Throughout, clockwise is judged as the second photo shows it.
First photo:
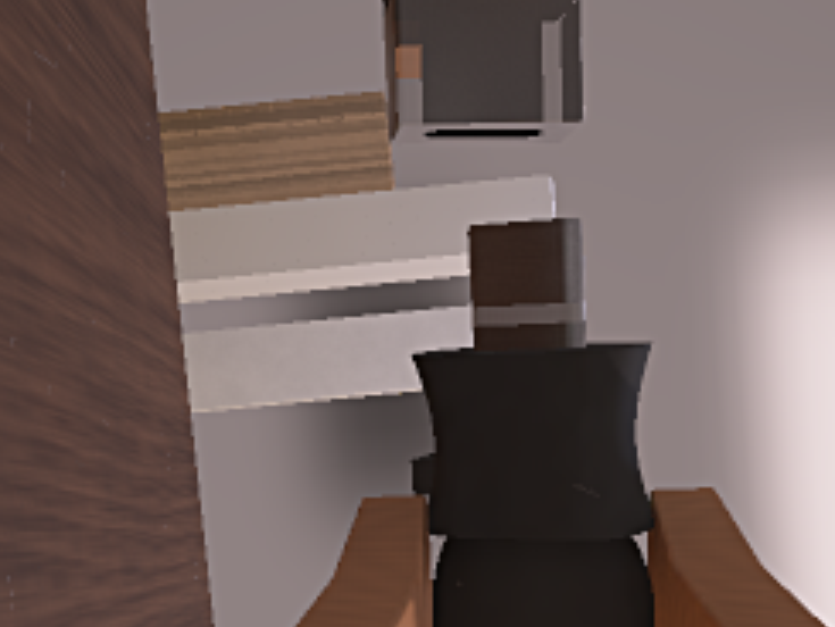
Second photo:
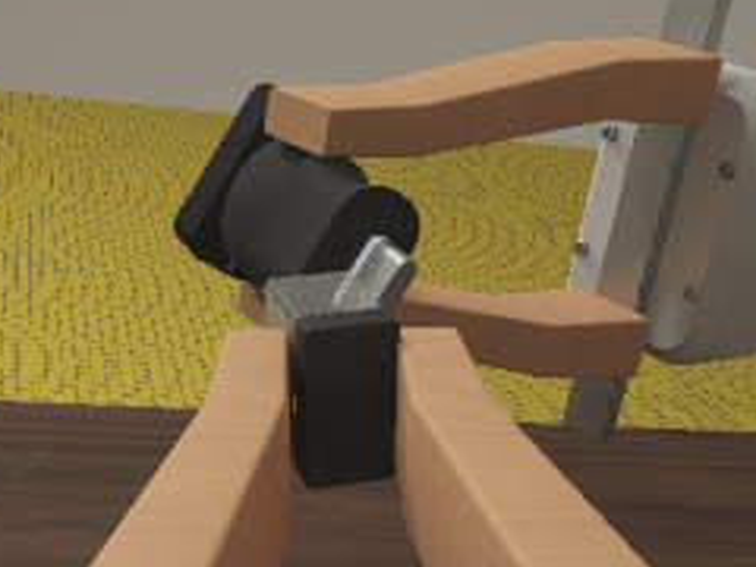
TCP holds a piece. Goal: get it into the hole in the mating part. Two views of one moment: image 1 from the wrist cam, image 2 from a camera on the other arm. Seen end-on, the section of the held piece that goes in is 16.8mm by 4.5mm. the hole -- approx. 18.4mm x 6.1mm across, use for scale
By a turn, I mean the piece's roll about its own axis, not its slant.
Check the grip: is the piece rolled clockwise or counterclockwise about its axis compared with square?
Clockwise
